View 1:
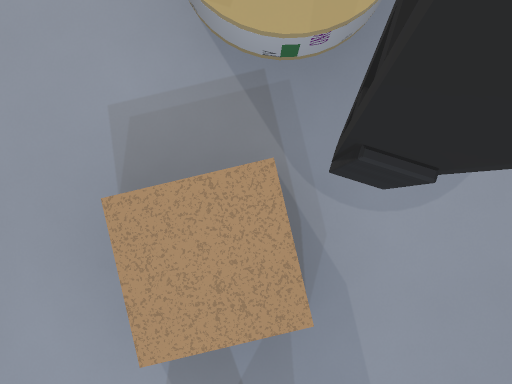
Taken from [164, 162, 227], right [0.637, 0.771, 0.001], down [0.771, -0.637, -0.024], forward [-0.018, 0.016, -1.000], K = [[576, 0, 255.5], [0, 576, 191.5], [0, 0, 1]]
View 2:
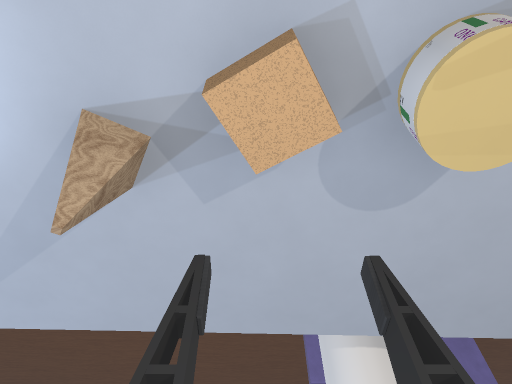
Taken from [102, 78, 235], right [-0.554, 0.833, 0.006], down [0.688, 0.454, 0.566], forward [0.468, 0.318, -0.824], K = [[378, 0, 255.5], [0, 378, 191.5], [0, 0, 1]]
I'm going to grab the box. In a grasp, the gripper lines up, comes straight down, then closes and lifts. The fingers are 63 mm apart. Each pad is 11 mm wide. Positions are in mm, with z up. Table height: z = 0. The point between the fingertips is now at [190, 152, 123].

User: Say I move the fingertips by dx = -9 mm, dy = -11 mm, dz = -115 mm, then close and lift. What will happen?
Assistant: A finger hits the box on the way in.

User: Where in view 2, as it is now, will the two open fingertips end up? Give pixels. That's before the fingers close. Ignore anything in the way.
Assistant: [219, 119] and [317, 120]

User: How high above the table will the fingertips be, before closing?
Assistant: 8 mm

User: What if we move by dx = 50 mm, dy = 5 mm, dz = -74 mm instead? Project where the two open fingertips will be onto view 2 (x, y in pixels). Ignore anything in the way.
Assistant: [189, 230] and [287, 230]

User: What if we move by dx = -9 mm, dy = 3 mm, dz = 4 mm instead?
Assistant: [228, 261] and [386, 261]
